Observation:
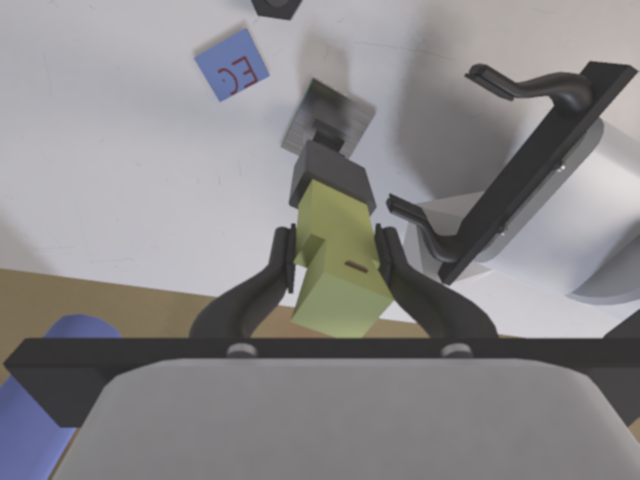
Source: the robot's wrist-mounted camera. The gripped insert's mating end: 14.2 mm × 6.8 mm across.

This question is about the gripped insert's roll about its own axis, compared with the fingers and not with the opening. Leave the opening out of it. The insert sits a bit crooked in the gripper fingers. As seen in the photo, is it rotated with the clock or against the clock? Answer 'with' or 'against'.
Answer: with
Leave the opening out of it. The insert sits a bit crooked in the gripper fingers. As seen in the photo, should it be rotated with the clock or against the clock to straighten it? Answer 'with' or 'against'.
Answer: against
